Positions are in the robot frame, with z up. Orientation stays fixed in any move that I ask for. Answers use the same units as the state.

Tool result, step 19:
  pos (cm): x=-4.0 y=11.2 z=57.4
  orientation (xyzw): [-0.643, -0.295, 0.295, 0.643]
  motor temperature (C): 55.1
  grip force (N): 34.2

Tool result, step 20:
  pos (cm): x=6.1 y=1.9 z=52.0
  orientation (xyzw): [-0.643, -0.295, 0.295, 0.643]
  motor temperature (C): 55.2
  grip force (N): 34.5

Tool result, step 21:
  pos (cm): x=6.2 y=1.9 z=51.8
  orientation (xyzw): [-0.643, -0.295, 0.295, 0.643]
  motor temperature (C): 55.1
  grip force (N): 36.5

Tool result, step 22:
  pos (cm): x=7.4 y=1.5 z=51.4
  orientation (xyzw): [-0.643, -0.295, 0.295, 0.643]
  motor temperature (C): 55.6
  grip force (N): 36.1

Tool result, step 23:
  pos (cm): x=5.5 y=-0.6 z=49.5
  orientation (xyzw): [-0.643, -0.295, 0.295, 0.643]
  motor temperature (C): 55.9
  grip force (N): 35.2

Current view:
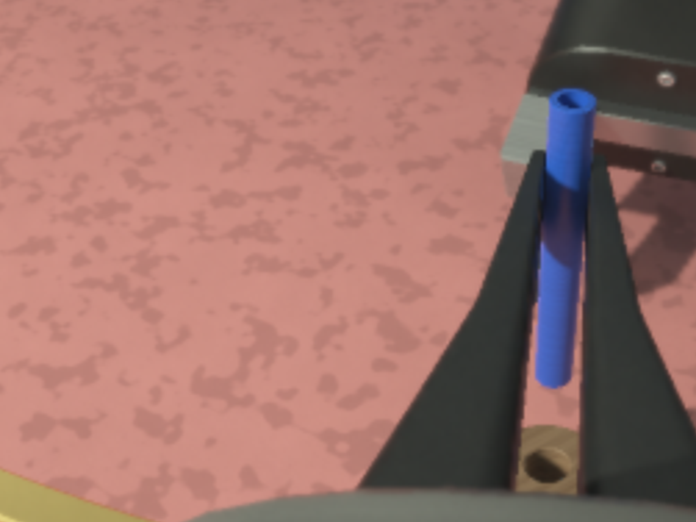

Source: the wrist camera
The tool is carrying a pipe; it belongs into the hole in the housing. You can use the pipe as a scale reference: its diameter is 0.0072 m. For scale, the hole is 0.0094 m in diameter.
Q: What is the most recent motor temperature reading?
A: 55.9 C
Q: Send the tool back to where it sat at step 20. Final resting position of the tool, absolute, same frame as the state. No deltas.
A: x=6.1 y=1.9 z=52.0
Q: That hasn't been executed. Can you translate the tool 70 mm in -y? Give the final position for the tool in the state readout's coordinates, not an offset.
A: x=5.5 y=-7.6 z=49.5
